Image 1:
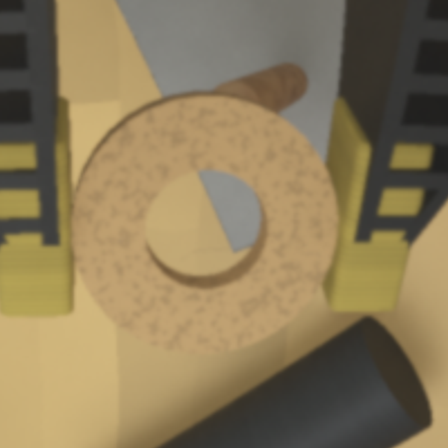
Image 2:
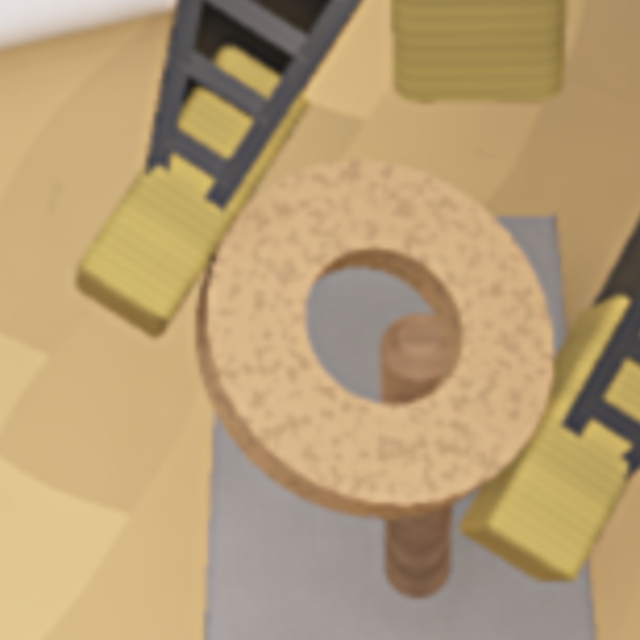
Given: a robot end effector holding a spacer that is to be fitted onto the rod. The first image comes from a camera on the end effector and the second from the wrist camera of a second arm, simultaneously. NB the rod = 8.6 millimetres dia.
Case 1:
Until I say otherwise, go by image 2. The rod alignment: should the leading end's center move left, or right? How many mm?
5.3 mm right
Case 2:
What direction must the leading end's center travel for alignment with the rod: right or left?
right
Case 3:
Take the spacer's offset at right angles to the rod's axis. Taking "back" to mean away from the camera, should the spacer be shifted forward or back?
back
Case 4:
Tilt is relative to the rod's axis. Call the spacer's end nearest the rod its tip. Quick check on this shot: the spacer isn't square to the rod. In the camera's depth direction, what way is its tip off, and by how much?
Away from the camera, 11.7°
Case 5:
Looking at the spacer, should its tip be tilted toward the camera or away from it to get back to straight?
toward
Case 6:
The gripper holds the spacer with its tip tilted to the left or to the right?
The tip is tilted to the left.
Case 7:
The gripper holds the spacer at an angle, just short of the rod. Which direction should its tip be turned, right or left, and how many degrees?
Right, 18.9 degrees
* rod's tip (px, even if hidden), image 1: (230, 110)
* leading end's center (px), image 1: (202, 219)
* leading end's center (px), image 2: (368, 344)
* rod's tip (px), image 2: (419, 336)
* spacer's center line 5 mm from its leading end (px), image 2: (384, 325)
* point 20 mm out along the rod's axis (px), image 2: (420, 226)
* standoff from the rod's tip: 16.6 mm
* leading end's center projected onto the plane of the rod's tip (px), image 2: (370, 431)
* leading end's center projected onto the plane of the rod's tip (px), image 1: (230, 194)
